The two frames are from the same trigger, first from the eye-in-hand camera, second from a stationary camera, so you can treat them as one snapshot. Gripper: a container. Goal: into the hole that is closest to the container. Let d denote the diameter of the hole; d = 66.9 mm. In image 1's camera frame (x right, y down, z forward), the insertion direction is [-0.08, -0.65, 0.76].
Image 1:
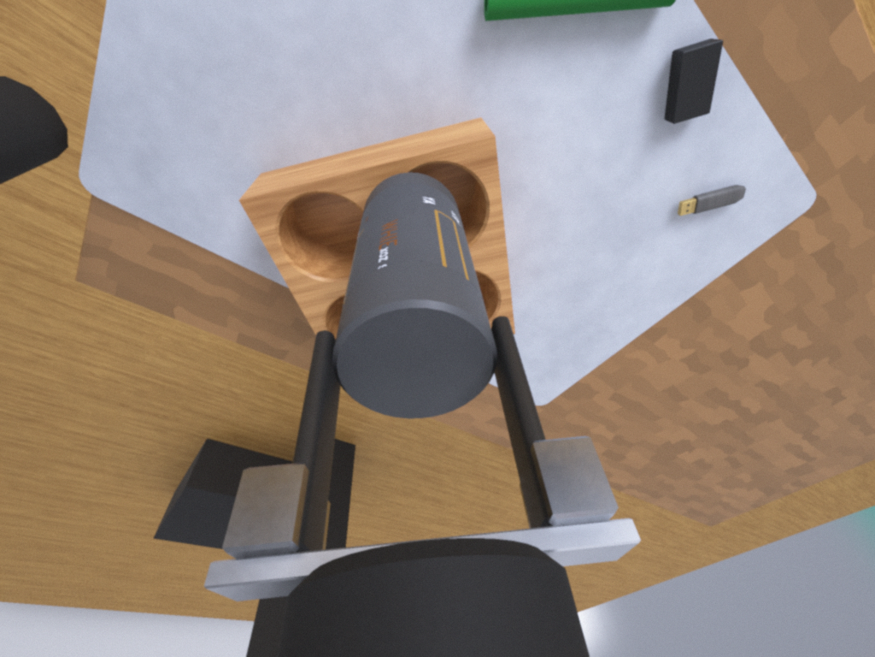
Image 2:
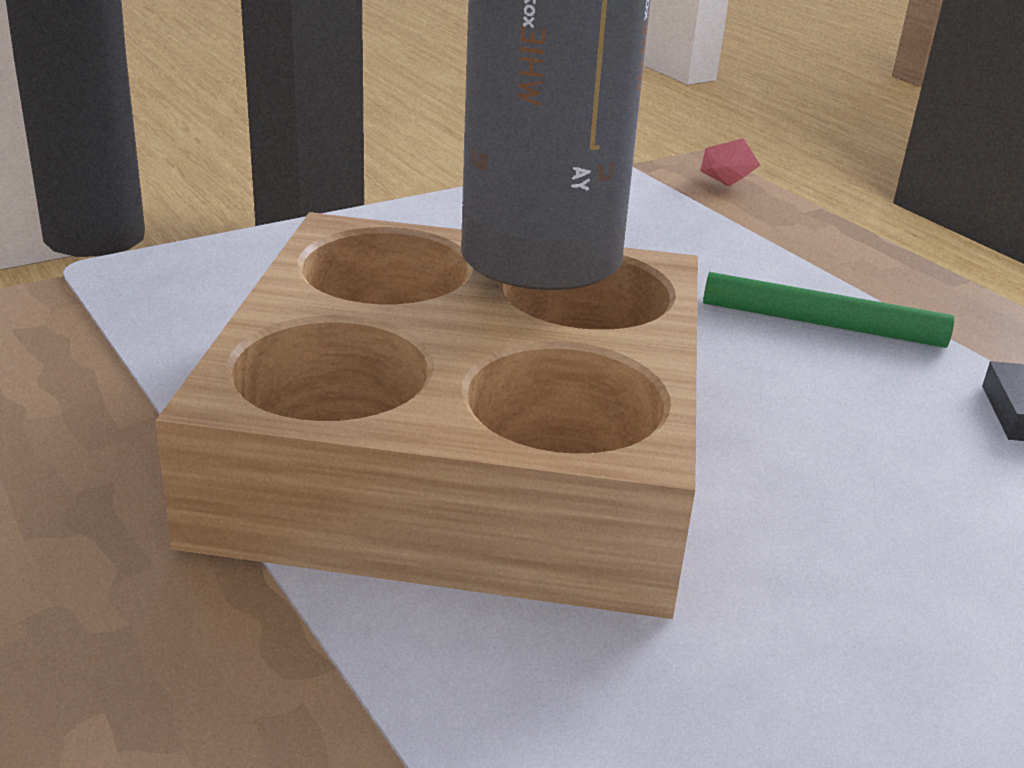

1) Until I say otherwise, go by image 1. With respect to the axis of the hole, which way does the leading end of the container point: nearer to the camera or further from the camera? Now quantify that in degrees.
Further, 1.0 degrees
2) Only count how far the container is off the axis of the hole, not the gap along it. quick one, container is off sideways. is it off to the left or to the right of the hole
to the left
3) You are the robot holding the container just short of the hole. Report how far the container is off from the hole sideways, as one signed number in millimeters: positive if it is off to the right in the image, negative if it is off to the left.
-19.6 mm
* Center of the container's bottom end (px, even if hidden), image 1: [411, 220]
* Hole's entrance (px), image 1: [439, 214]
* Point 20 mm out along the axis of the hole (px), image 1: [442, 226]
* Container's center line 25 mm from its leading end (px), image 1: [412, 237]
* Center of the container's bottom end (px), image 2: [541, 256]
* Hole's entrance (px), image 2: [586, 286]
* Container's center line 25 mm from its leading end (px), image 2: [545, 197]
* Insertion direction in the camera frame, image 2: [-0.06, 0.85, 0.52]
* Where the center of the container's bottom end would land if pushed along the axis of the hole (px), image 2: [540, 276]
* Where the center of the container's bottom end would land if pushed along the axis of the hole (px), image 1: [411, 215]
